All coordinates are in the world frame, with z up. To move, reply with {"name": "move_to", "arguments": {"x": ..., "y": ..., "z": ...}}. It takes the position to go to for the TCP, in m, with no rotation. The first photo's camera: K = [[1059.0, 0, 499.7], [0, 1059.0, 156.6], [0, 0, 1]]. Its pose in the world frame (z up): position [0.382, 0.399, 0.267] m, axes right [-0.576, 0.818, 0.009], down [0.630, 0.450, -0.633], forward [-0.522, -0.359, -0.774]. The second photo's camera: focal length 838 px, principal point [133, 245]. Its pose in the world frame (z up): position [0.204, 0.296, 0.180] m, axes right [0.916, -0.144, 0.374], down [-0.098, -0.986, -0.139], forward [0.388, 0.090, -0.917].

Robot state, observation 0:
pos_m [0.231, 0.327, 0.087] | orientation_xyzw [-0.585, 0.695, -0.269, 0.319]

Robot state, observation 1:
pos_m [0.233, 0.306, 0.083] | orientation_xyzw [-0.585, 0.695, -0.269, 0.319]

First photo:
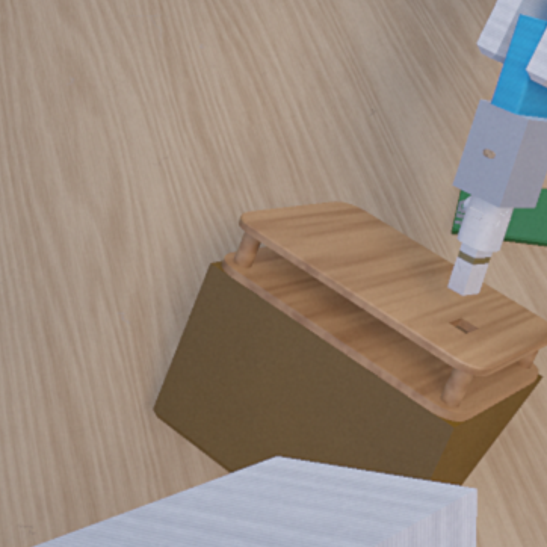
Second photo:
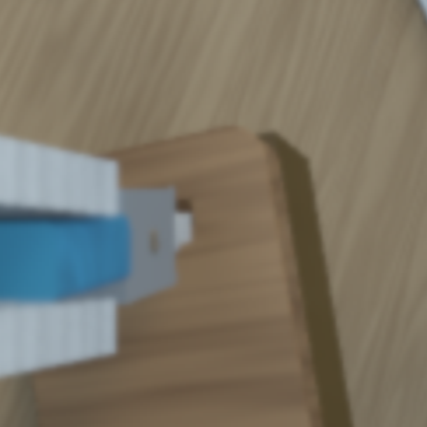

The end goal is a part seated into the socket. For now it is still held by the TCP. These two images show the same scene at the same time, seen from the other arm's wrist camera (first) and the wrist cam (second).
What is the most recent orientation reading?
[-0.585, 0.695, -0.269, 0.319]

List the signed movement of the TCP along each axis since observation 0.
[0.002, -0.021, -0.004]
